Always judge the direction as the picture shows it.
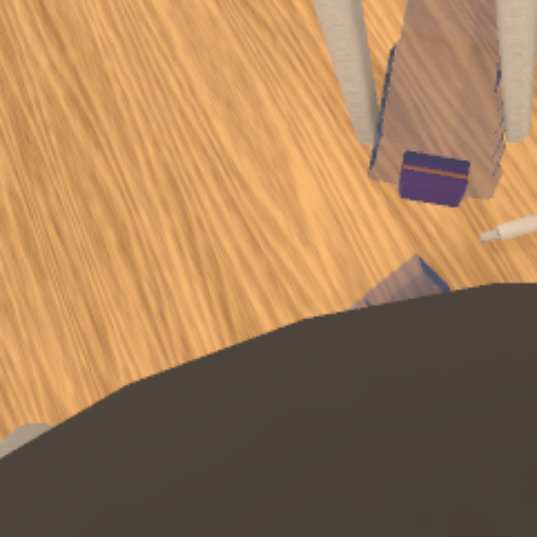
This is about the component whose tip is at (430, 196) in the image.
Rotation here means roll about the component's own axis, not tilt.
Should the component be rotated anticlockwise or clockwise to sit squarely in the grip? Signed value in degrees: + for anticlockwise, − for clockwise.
+19
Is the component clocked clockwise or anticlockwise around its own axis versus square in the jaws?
clockwise
